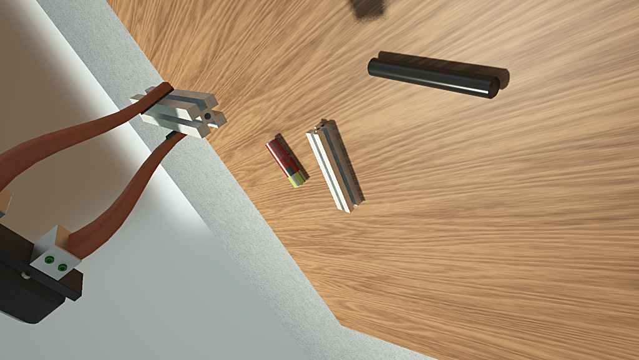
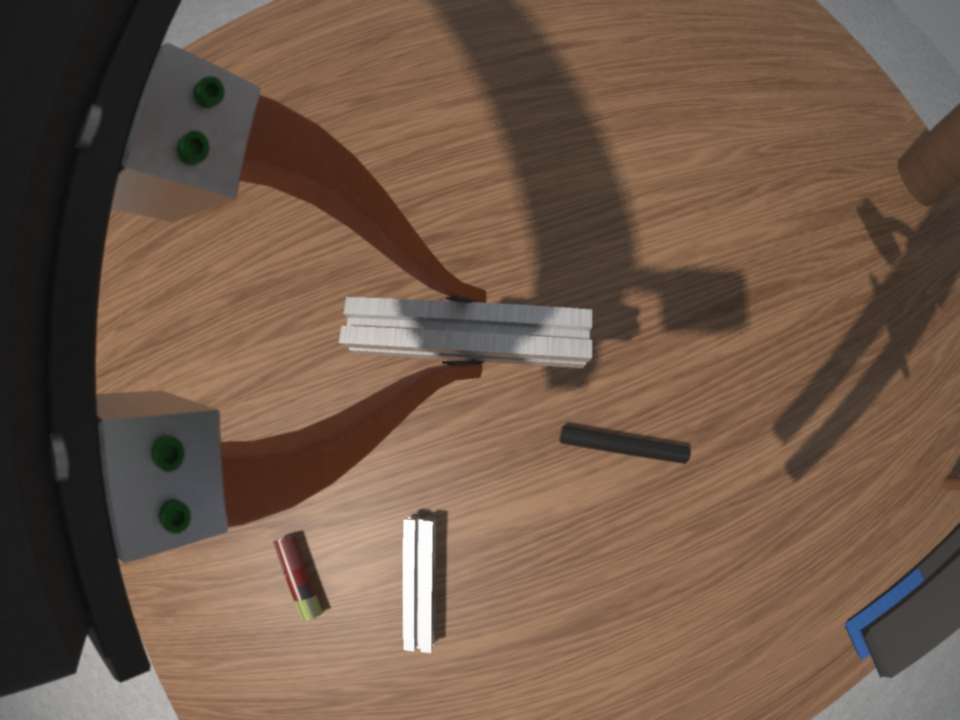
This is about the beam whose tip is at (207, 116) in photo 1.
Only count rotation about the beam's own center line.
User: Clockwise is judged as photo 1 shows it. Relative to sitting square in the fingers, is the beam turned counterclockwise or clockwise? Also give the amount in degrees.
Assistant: 14° clockwise
